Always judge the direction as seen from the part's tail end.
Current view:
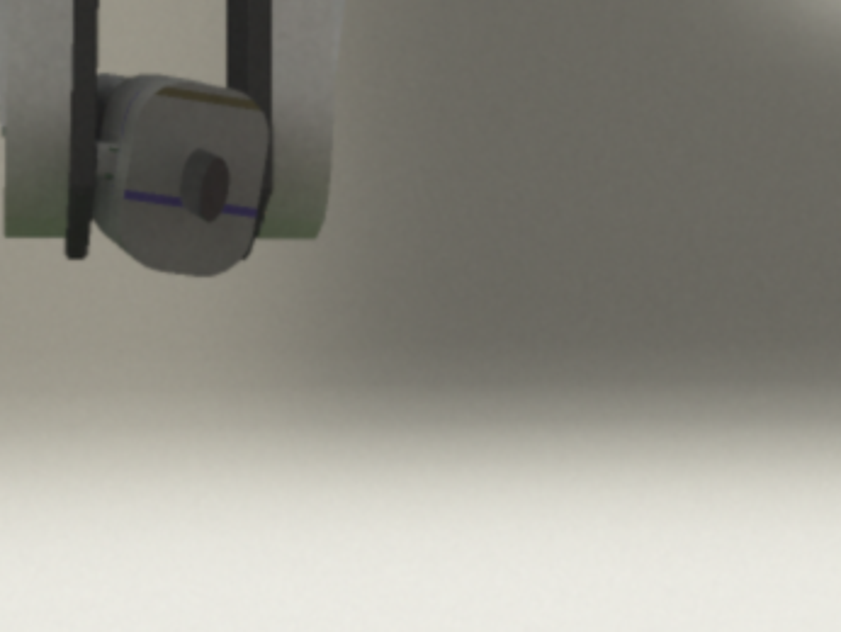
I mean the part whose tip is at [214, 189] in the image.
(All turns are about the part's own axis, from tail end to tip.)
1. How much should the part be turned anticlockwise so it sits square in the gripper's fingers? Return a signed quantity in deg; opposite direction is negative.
-8.1
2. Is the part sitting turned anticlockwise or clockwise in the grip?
anticlockwise
